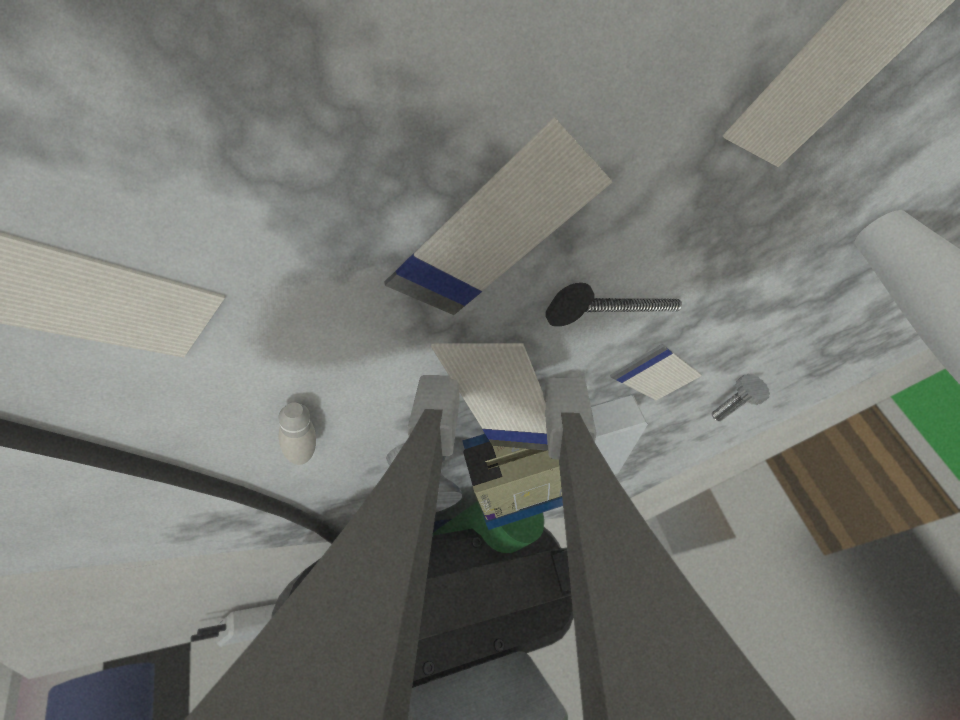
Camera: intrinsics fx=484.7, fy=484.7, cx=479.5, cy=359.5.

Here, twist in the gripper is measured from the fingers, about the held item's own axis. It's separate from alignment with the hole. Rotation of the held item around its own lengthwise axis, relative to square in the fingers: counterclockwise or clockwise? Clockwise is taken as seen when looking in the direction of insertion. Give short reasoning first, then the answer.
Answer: Across its tip, its midline runs from (493,443) to (565,450)
Square in the fingers, that would run from (491,451) to (565,442)
So it's rolled about 13° clockwise
Final answer: clockwise

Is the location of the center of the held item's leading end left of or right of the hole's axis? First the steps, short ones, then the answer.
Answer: Tip at (528,447), hole at (522,454)
Gap along the axis ≈ 9.0 mm
Pushed straight in, it lands at (528,457)
Its miss has a component of 5.7 px right
Scale that way ≈ 3.27 px/mm
Offset = 5.7 / 3.27 = 1.7 mm
Final answer: right

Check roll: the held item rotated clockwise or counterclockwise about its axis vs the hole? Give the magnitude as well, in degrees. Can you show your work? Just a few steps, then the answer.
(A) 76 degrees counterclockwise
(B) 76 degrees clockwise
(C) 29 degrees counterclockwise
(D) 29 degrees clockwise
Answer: Across its tip, its midline runs from (493,443) to (565,450)
Matched to the hole, that would run from (493,460) to (563,433)
So it's rolled about 29° clockwise
Final answer: D

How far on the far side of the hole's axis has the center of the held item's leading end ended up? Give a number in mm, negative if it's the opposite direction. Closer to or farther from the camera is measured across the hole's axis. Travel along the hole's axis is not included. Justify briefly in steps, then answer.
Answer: Tip at (528,447), hole at (522,454)
Gap along the axis ≈ 9.0 mm
Pushed straight in, it lands at (528,457)
Its miss has a component of 3.3 px towards the camera
Scale that way ≈ 3.15 px/mm
Offset = 3.3 / 3.15 = 1.0 mm
Final answer: -1.0

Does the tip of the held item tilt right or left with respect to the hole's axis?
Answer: right

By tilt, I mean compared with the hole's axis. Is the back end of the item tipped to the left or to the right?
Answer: left

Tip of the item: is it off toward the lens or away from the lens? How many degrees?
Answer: Toward the lens, 9°

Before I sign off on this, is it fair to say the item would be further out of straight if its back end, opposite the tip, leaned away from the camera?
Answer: Yes

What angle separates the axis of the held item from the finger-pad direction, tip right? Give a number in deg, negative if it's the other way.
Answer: +17
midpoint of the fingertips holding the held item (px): (501,390)
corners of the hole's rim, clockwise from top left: (486,462), (556,439), (559,446), (488,468)
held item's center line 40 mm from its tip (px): (485,365)
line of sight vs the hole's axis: 19 degrees
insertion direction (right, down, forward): [0.10, 0.50, 0.86]
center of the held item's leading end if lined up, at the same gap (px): (521,443)
